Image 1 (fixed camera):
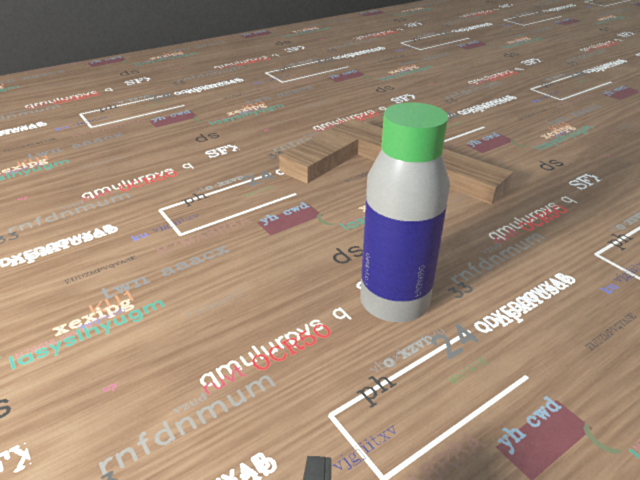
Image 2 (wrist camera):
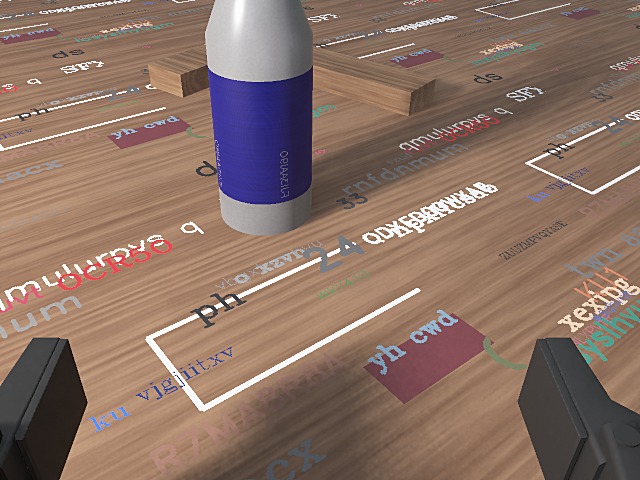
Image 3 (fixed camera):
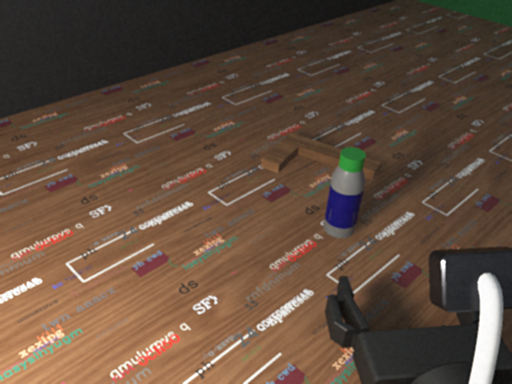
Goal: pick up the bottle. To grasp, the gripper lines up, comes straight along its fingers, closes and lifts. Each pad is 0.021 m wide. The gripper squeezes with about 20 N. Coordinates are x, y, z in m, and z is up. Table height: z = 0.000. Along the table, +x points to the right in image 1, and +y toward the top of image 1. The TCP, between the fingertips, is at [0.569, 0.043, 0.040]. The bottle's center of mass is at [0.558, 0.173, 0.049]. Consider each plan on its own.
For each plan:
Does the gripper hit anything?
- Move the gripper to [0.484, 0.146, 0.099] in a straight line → No
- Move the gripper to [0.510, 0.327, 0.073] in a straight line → Yes
